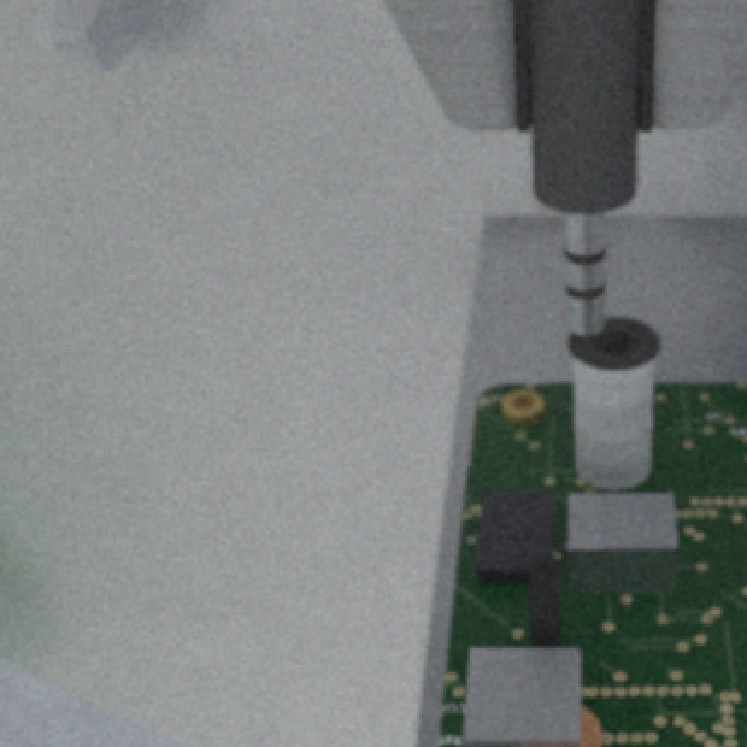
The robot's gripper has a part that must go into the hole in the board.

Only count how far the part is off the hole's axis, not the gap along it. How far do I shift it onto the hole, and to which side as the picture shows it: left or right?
2.6 mm to the right
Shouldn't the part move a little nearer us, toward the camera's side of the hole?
No
